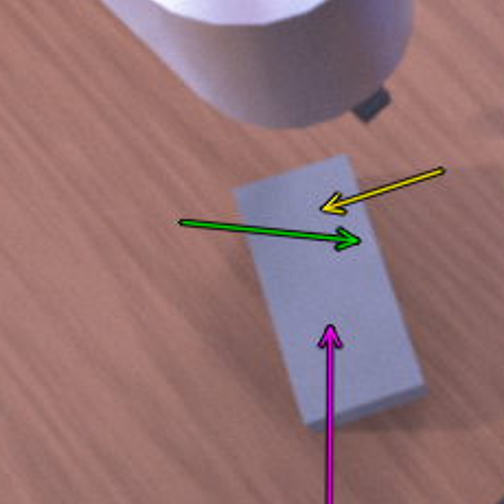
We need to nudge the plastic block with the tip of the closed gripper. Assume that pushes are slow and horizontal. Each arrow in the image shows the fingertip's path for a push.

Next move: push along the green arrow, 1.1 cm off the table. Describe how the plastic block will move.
It slides, and turns clockwise by about 40° (seen from above).
